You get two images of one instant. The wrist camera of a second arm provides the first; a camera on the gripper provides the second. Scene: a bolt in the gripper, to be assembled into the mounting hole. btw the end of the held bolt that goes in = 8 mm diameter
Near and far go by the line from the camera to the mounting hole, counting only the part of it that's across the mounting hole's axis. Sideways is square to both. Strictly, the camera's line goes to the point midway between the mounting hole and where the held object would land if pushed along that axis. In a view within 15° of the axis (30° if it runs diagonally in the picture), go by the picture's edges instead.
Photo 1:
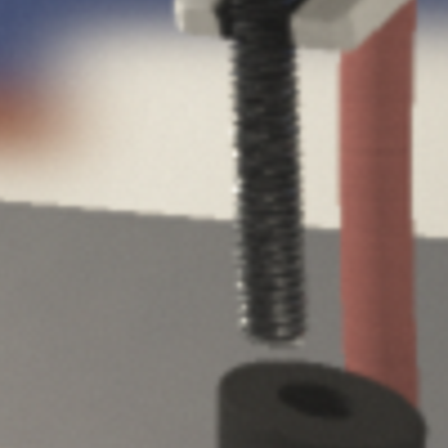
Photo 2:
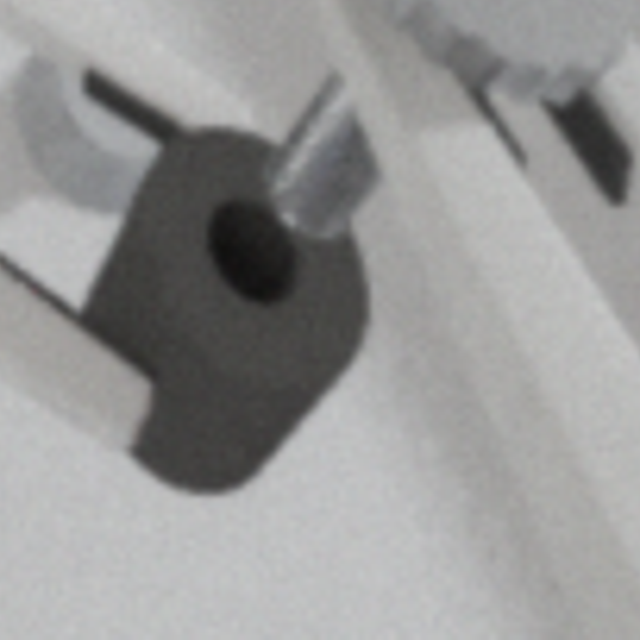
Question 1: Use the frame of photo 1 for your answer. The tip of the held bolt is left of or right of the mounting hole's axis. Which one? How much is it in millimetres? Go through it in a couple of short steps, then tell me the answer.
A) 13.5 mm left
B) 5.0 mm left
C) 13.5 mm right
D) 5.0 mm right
Tip at x=272, y=335, mounting hole at x=317, y=400
Gap along the axis ≈ 7.3 mm
Pushed straight in, it lands at x=272, y=393
Its miss has a component of 46.6 px left
Scale that way ≈ 9.35 px/mm
Offset = 46.6 / 9.35 = 5.0 mm
Answer: B
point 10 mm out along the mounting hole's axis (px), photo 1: x=318, y=319
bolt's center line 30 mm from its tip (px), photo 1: x=264, y=91
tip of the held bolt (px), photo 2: x=306, y=192
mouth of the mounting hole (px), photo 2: x=252, y=250
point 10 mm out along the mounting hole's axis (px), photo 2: x=278, y=210
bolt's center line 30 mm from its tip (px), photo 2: x=413, y=54
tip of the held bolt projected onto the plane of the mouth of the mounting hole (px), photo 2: x=287, y=221

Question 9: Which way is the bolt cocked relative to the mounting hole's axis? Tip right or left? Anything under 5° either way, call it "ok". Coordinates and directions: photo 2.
ok

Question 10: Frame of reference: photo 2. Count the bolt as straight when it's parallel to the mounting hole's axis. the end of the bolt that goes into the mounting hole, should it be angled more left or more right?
right
